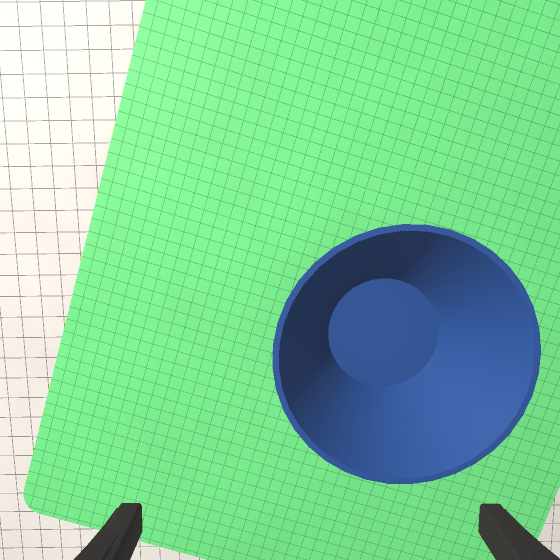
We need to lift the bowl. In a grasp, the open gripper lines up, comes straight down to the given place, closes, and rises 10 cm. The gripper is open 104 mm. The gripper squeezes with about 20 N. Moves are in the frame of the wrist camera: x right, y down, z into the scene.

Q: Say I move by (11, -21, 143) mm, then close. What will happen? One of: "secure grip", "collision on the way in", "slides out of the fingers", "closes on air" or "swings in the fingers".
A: swings in the fingers

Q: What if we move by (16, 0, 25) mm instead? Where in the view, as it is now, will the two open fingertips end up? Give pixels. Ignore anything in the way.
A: (207, 481) and (492, 482)

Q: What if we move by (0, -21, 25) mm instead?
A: (162, 424) and (449, 425)

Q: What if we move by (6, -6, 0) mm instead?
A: (160, 497) and (496, 498)
